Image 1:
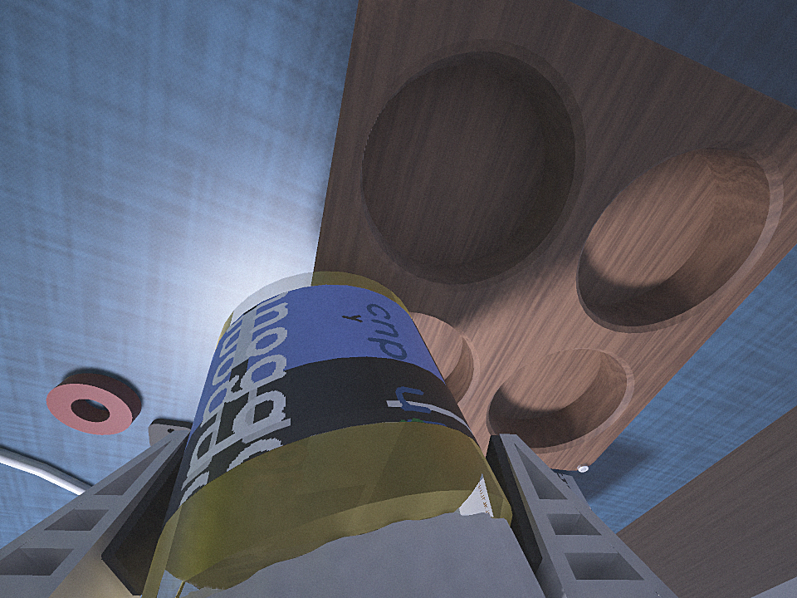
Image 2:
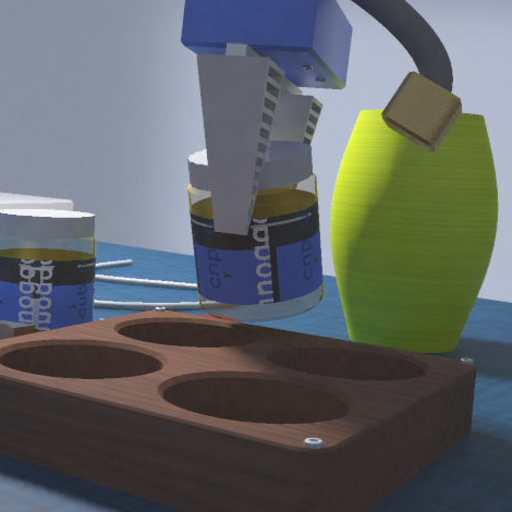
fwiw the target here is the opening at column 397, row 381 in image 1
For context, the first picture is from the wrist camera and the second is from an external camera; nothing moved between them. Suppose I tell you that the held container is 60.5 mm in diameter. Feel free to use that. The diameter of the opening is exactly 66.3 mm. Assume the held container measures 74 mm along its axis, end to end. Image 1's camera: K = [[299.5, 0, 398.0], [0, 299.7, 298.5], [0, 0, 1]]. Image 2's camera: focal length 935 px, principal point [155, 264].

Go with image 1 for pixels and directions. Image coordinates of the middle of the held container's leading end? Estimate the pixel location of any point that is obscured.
[324, 349]

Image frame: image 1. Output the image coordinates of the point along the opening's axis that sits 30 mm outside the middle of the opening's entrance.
[404, 446]

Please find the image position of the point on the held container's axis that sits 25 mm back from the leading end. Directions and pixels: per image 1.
[332, 414]

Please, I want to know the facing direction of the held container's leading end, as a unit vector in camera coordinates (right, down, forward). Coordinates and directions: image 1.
[-0.28, -0.55, 0.79]

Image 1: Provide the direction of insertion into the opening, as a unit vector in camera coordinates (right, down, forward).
[-0.08, -0.48, 0.87]

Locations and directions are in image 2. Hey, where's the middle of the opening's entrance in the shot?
[187, 331]

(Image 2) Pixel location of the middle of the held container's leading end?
[261, 301]

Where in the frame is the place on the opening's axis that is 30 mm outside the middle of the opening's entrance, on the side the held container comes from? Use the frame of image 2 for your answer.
[191, 268]

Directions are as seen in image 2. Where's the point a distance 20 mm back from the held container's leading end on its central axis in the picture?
[258, 262]

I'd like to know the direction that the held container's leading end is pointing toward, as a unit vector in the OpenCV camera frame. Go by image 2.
[0.11, 0.95, 0.28]

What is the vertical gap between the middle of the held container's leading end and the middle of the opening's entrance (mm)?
13.8

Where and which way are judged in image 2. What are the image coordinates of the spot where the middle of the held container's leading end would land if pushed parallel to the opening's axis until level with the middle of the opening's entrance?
[259, 329]

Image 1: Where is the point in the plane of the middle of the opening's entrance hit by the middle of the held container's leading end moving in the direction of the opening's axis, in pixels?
[329, 326]

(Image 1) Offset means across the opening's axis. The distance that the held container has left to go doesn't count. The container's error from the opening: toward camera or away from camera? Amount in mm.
Toward camera, 27.2 mm.

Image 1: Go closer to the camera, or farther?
Farther.

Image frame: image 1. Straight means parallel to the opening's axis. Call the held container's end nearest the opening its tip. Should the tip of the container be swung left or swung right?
It should be swung right.

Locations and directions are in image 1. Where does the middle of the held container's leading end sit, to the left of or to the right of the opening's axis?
left

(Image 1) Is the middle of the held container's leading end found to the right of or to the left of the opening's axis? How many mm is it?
27.2 mm left

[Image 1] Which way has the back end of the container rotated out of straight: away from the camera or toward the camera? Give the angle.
Away from the camera, 5°

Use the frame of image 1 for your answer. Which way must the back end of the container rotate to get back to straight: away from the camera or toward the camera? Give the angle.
Toward the camera, 5°
